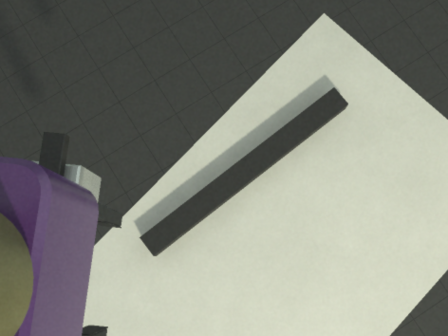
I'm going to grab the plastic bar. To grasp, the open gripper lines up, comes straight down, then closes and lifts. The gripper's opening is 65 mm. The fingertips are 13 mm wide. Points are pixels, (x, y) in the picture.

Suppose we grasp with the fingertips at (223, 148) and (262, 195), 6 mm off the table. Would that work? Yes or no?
Yes
